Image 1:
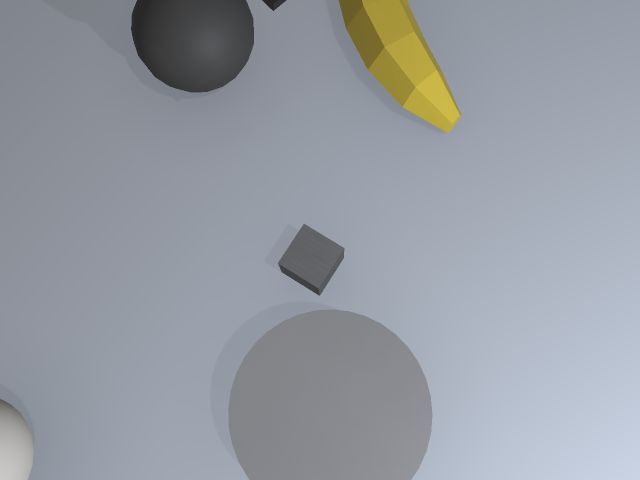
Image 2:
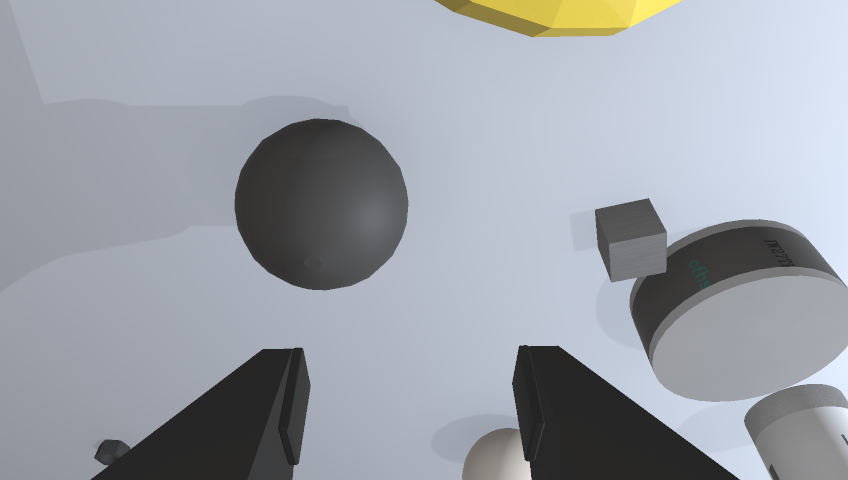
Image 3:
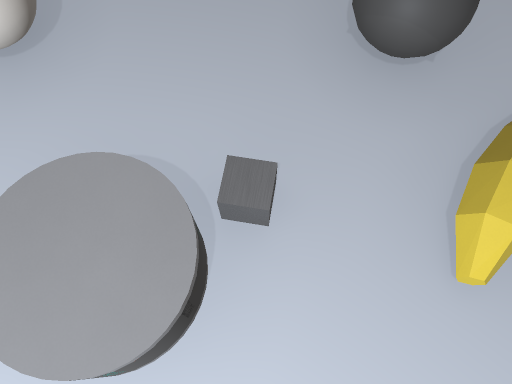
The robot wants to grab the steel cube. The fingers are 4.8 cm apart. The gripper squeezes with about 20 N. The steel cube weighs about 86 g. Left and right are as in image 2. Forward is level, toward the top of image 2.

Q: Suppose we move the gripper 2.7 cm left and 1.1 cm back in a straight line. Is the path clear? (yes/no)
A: yes
